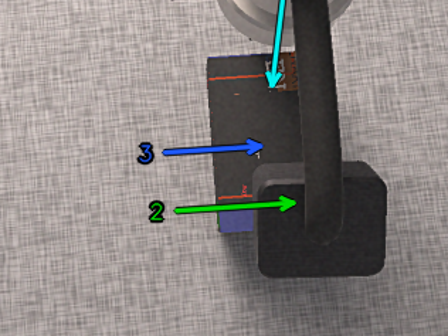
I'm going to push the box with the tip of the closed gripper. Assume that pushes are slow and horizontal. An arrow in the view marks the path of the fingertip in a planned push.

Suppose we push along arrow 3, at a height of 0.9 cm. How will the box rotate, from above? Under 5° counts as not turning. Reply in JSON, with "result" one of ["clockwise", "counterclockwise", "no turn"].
{"result": "no turn"}
